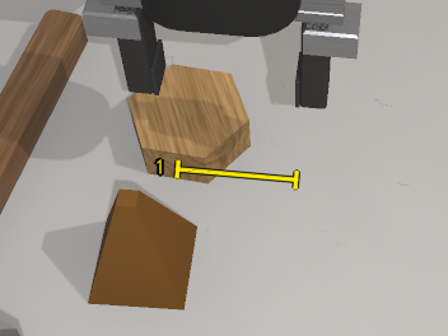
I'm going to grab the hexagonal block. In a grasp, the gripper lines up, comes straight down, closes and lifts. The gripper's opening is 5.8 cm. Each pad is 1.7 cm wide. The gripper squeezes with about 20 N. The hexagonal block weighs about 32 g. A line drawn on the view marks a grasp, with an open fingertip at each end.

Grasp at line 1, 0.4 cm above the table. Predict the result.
A finger hits the hexagonal block on the way in.
